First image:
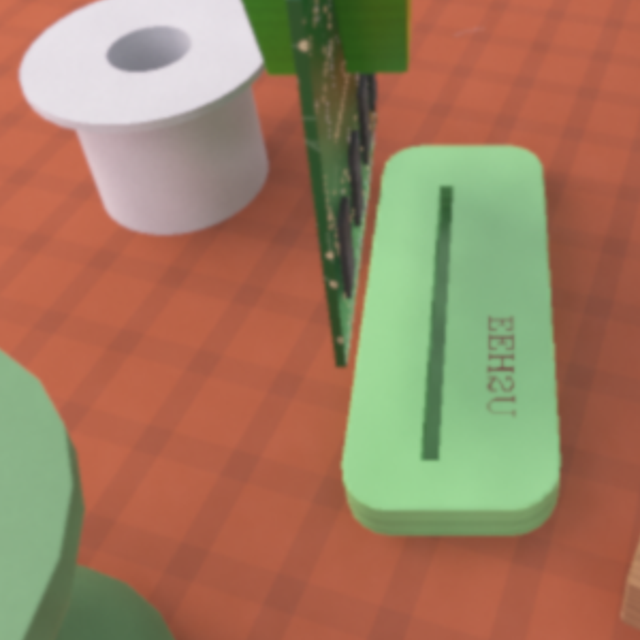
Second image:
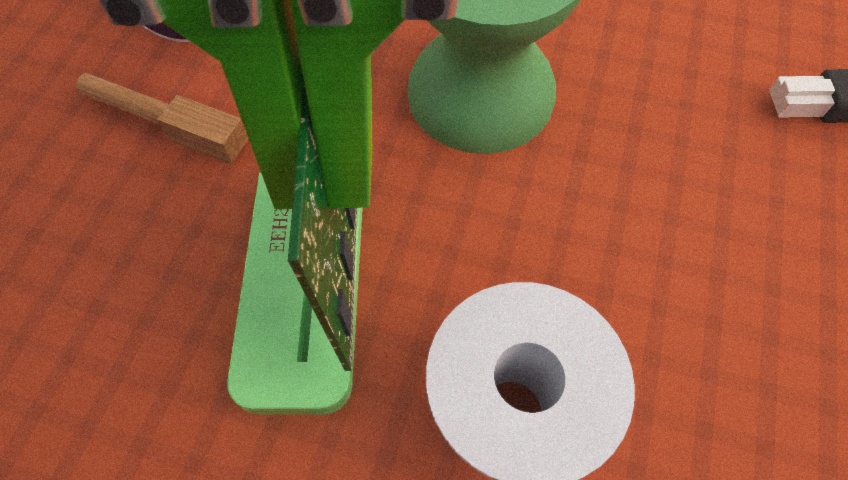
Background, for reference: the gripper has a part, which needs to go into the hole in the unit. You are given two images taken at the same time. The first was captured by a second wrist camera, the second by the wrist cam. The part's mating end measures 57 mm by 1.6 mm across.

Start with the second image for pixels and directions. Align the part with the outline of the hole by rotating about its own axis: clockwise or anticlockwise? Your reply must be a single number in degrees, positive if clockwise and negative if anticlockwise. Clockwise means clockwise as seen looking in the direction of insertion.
1

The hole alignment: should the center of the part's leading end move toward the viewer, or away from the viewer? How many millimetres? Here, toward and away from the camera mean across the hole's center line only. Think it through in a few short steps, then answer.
The second image: leading end at [352, 263], hole at [311, 261]
The first image: leading end at [359, 225], hole at [439, 302]
Let g be the gap along the axis, d the offset away from the second image's camera, and s the offset to the right in the second image
s ≈ 10.1 mm
In the second image it looks -4.1 mm out along the axis: 0.47 g + 0.88 d - 0.05 s = -4.1
In the first image it looks 13.6 mm out along the axis: 0.65 g - 0.74 d - 0.18 s = 13.6
Solving: g = 11.9 mm, d = -10.4 mm
Answer: 10.4 mm away

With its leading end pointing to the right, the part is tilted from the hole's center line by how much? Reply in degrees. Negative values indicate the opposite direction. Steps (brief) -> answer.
Leading end at [352, 263]
50 mm back along its center line: [316, 149]
If it were straight, that would be at [324, 147]
The difference has a component of 8.2 px to the left
At about 5.32 px/mm, that's 8.2 / 5.32 = 1.5 mm
Its upper end leans asin(1.5 / 50) = 2° that way, so its leading end points to the right
Answer: 2

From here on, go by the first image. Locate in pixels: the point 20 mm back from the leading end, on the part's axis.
[350, 131]

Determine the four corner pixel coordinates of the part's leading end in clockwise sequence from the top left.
[368, 121], [377, 121], [347, 363], [336, 363]

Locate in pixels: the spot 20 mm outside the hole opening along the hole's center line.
[433, 217]

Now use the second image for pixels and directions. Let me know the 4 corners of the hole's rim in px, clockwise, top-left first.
[315, 175], [324, 175], [307, 362], [296, 361]

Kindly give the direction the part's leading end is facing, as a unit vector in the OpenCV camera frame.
[0.03, 0.47, 0.88]

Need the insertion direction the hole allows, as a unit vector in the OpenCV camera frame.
[0.00, 0.47, 0.88]

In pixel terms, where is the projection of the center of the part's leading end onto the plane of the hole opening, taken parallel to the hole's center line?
[356, 282]

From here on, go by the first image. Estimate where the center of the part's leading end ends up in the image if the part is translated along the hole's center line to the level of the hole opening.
[366, 274]

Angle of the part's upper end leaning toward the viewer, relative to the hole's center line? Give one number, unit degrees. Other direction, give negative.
0
